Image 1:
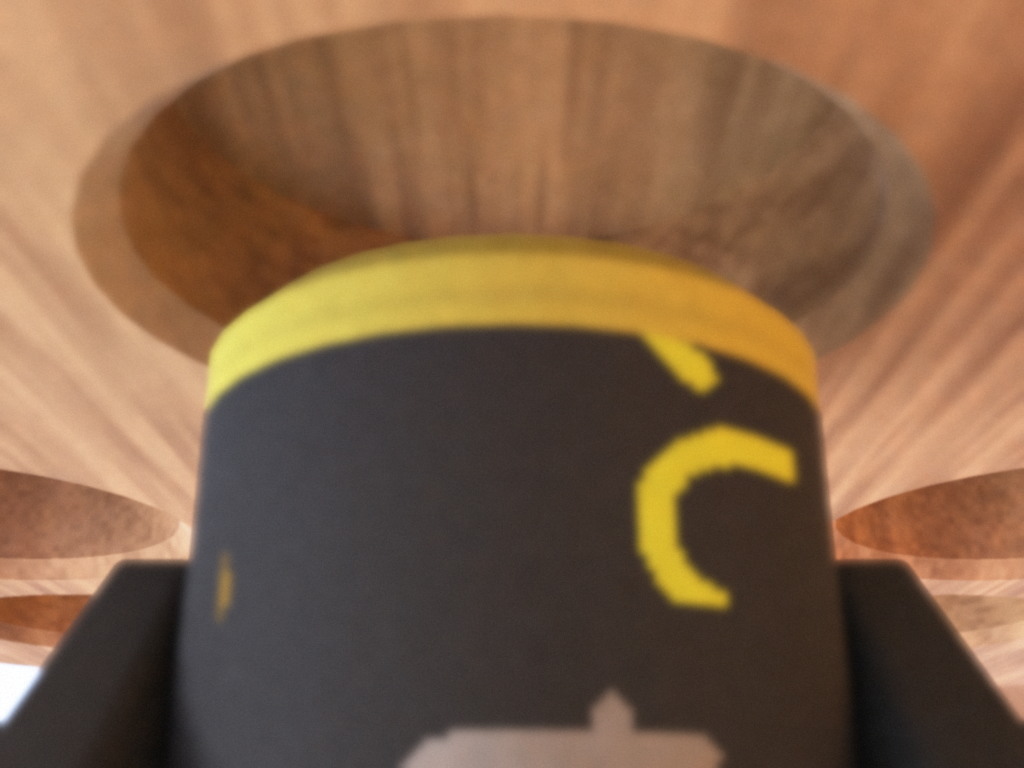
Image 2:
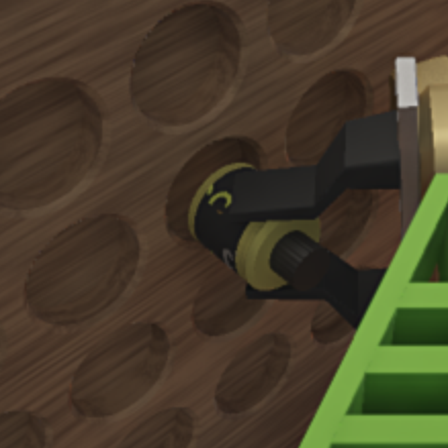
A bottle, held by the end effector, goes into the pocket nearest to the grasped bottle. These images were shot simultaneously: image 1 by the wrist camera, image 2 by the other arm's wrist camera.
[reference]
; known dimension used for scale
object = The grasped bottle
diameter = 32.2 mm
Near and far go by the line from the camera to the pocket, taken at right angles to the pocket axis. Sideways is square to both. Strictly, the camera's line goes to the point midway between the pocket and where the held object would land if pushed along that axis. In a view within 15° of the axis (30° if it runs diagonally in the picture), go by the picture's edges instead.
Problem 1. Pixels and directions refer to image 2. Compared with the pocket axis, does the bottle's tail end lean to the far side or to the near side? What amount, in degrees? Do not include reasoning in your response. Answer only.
0°
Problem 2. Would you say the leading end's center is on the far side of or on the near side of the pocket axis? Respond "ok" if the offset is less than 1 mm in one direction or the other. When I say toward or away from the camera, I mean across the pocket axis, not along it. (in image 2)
ok
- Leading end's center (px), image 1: [512, 358]
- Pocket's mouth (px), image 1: [504, 283]
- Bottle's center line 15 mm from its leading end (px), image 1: [512, 632]
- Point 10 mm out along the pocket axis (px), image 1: [503, 455]
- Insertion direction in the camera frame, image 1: [0.00, -0.93, 0.37]
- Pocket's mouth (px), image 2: [218, 193]
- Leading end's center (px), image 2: [222, 201]
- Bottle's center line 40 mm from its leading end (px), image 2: [297, 259]
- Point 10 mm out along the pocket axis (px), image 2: [235, 207]
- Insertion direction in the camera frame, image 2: [-0.67, -0.46, 0.59]
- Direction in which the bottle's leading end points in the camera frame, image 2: [-0.67, -0.46, 0.59]
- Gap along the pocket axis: 0.4 cm
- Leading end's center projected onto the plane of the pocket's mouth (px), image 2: [216, 196]
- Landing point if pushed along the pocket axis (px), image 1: [512, 293]
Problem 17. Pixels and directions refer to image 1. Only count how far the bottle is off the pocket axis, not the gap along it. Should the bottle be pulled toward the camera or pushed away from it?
pulled
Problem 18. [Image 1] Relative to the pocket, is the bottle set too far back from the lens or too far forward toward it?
Too far back from the lens, 1 mm.
